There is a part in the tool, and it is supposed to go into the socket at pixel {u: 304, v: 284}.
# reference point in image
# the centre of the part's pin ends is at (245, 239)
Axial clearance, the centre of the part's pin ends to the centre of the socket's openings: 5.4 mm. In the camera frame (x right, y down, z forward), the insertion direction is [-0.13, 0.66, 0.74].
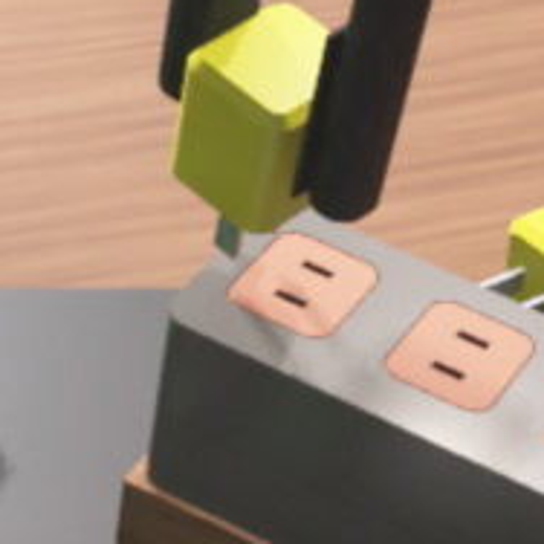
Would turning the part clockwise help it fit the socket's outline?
No.
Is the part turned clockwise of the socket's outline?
Yes.
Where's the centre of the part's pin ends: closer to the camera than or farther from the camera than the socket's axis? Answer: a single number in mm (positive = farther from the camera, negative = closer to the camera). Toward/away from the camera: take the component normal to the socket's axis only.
5
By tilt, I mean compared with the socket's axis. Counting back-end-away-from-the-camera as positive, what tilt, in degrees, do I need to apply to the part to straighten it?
7 degrees
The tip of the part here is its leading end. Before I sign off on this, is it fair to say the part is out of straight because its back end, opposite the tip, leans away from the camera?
No
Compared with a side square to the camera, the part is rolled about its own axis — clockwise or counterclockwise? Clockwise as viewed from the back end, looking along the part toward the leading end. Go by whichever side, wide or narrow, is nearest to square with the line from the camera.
clockwise
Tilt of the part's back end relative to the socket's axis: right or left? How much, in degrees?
right, 1 degree
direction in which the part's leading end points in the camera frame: [-0.14, 0.56, 0.82]
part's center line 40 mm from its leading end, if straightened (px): (273, 80)
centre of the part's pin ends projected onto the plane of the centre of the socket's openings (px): (242, 259)
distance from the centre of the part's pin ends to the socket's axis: 15 mm
